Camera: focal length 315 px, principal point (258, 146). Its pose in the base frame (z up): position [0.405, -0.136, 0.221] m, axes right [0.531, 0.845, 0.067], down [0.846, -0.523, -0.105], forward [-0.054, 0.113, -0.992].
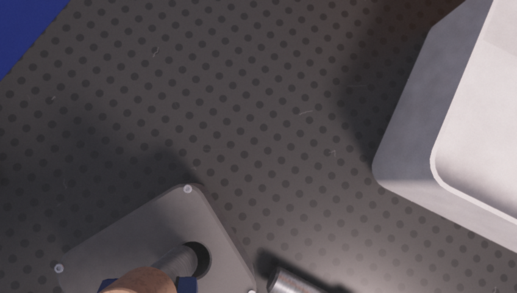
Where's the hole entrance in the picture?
(191, 260)
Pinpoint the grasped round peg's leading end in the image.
(182, 261)
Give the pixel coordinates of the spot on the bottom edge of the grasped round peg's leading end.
(181, 274)
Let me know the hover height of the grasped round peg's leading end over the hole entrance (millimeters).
2 mm
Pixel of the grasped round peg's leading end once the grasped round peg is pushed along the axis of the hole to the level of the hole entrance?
(182, 260)
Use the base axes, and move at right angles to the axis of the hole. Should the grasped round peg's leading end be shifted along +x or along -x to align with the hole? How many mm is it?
+x, 3 mm
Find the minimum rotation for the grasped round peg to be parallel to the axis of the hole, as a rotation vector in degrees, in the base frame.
[-3, 2, 0]
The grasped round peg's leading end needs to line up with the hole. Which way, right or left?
right
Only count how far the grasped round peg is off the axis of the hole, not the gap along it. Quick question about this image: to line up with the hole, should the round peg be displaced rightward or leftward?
It should be displaced rightward.
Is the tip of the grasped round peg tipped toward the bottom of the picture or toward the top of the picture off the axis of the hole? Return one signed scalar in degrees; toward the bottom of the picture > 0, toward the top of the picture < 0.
0.0
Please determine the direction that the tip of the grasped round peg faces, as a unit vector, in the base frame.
[0.04, 0.06, -1.00]
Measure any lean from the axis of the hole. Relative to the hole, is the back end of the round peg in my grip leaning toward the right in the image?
No
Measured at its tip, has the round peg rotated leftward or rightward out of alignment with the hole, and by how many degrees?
Rightward, 4.0°
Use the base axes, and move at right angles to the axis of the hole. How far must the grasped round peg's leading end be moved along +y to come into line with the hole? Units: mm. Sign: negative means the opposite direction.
4
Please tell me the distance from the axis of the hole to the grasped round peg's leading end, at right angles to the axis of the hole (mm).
5 mm
